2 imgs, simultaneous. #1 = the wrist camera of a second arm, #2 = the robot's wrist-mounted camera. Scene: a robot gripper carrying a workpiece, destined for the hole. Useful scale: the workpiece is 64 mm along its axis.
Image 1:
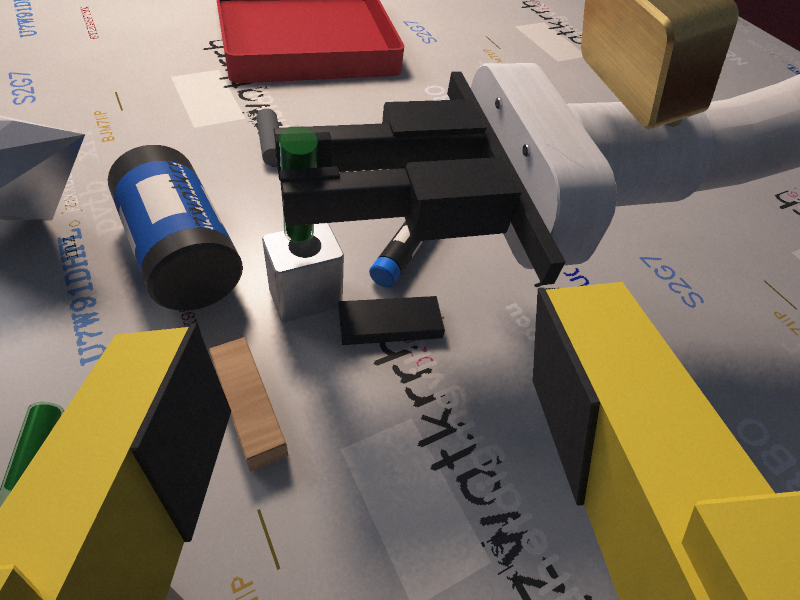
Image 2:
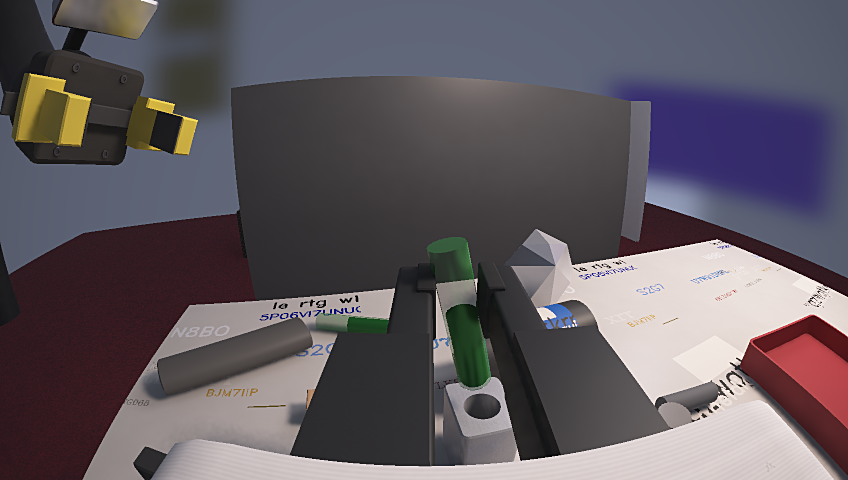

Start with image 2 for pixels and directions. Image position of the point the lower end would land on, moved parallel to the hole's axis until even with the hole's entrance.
(472, 402)
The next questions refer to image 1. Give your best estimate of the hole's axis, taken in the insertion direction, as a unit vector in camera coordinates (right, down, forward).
[-0.10, 0.61, 0.78]
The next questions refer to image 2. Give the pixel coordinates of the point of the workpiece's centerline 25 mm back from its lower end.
(465, 334)
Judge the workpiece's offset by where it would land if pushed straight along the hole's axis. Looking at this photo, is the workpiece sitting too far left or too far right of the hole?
It's sitting too far left.
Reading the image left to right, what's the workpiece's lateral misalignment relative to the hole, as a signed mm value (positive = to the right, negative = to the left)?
-4 mm
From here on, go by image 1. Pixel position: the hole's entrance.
(305, 245)
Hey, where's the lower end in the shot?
(298, 232)
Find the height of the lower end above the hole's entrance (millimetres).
14
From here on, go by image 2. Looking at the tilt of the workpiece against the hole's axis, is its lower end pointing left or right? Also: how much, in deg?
11.5° right
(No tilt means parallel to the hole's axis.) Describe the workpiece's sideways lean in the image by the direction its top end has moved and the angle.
Left, 11.5°
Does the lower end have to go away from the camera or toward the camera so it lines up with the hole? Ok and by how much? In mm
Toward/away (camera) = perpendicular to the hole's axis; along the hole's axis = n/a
2 mm toward
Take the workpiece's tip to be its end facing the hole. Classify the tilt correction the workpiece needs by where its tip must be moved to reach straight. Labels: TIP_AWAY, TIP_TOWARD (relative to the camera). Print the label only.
TIP_TOWARD
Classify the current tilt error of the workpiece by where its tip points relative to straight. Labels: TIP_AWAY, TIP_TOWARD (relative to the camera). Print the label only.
TIP_AWAY
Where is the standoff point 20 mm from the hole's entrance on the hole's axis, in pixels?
(486, 372)
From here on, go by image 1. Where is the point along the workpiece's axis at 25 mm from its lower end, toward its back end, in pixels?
(298, 201)
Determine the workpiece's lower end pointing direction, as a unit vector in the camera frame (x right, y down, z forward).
[-0.17, 0.44, 0.88]
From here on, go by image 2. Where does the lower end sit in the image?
(474, 380)
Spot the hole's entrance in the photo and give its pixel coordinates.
(482, 405)
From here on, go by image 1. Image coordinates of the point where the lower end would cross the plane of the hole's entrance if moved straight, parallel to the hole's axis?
(300, 251)
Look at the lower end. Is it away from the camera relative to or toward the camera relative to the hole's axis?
Toward
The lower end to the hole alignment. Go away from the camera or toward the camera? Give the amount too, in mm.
4 mm away
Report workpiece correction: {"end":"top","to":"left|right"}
{"end":"top","to":"left"}
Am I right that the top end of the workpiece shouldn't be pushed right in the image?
Yes
